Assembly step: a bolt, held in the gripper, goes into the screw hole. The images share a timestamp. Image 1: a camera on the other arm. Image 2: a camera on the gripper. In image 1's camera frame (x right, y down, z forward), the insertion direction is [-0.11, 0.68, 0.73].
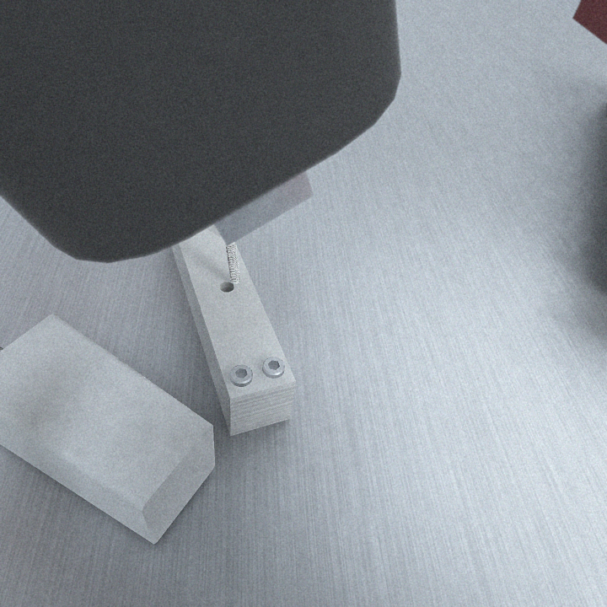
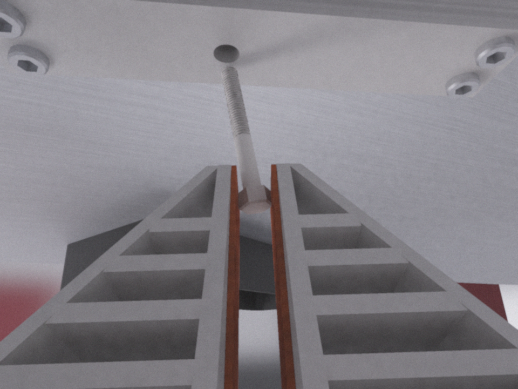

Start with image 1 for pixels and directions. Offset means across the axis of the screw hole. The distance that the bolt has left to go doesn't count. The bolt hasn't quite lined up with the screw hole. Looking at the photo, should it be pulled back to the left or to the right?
It should be pulled back to the left.

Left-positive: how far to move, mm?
2.7 mm
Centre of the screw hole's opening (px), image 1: [226, 287]
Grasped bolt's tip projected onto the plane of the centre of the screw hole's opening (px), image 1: [235, 284]
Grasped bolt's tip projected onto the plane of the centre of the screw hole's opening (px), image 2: [228, 65]
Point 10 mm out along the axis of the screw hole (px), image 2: [226, 102]

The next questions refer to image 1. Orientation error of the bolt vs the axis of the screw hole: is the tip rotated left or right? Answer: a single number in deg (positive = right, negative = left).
+6

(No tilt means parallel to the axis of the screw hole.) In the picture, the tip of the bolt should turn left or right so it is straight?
left

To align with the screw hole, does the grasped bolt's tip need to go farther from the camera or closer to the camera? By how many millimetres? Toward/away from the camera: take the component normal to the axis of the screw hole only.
1.3 mm closer

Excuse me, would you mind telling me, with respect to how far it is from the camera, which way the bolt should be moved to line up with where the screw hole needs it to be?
Nearer the camera

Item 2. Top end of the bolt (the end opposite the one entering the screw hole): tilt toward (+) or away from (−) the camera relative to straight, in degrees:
-7°

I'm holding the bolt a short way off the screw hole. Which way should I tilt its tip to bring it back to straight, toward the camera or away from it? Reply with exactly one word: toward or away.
away
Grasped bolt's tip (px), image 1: [235, 281]
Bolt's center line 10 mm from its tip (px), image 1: [231, 254]
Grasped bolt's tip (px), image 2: [228, 71]
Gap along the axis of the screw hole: 1.3 mm
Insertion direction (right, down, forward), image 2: [-0.03, -0.93, 0.36]
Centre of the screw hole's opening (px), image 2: [226, 53]
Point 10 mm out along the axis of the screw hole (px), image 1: [226, 263]

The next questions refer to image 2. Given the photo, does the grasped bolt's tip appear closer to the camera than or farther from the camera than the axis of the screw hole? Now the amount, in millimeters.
2.9 mm farther

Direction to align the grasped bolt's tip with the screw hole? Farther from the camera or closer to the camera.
Closer
